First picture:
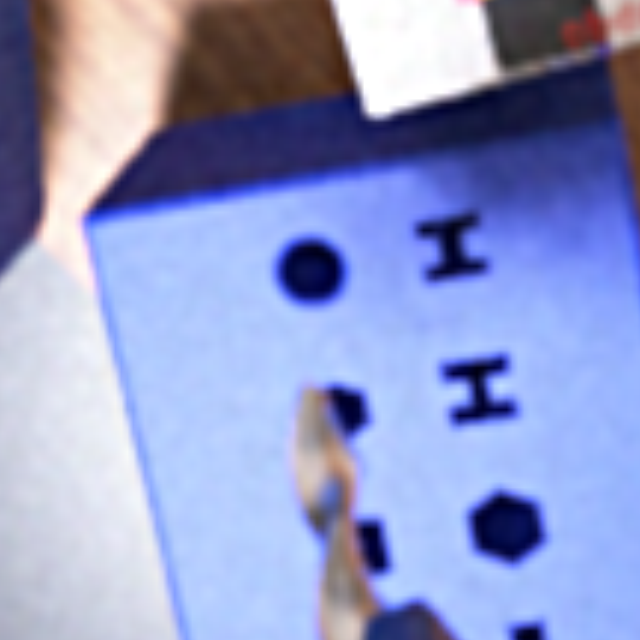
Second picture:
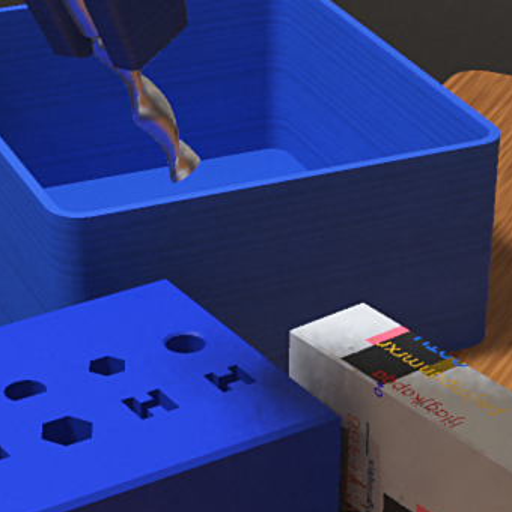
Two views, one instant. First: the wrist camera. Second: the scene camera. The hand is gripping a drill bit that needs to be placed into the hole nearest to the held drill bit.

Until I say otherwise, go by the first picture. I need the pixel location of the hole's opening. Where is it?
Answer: (310, 271)

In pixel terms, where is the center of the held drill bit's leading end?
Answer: (313, 404)

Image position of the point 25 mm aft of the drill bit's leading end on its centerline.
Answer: (353, 619)

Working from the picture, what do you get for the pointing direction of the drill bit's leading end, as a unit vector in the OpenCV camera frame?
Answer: [-0.14, -0.66, 0.74]

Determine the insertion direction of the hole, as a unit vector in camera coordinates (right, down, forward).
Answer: [0.11, -0.25, 0.96]

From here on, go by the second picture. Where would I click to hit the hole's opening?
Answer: (185, 342)

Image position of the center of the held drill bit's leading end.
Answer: (185, 170)

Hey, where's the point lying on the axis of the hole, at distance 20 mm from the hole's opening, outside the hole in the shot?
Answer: (182, 252)

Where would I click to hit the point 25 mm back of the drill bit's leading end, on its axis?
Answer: (132, 80)

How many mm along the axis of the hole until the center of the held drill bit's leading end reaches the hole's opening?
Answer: 39.7 mm

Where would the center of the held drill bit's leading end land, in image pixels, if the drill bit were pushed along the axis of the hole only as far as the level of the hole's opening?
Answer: (190, 353)

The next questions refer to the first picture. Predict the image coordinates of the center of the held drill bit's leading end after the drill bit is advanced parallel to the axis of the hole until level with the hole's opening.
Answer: (350, 278)

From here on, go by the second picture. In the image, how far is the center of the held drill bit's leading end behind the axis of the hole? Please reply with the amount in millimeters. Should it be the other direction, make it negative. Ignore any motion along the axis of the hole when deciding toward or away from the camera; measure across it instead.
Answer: -4.7

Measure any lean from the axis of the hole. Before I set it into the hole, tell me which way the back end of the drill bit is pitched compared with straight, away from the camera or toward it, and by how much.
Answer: Toward the camera by 23°

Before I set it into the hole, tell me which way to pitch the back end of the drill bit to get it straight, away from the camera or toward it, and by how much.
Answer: Away from the camera by 23°

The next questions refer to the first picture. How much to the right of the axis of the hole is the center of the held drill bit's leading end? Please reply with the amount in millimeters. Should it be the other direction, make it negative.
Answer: +4.7

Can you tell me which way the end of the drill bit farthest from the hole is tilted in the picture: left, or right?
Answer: Right

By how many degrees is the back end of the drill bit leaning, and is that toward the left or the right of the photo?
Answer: 21°, toward the right.
